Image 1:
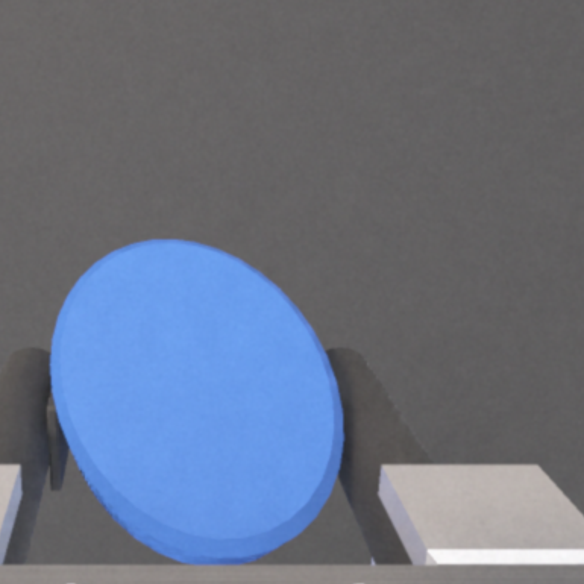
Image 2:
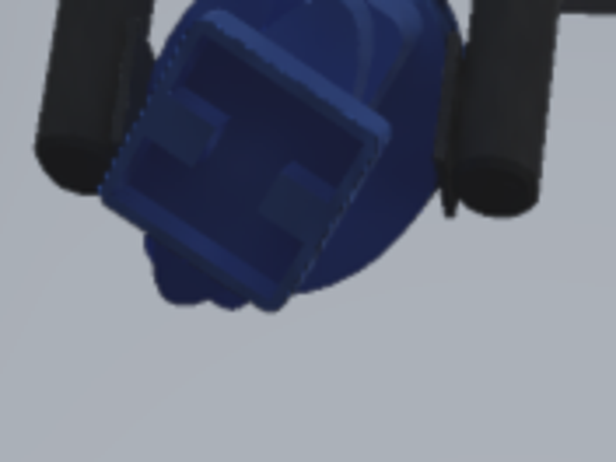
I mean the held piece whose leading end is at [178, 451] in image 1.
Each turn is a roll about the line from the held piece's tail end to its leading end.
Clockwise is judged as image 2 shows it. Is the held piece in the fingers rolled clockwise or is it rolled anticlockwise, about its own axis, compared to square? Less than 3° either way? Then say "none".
Clockwise
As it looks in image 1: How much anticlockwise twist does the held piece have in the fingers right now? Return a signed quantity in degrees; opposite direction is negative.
31
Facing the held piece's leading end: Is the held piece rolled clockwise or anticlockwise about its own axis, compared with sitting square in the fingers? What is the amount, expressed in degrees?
31° clockwise
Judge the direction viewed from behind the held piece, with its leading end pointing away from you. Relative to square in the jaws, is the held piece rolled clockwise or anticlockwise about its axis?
Anticlockwise
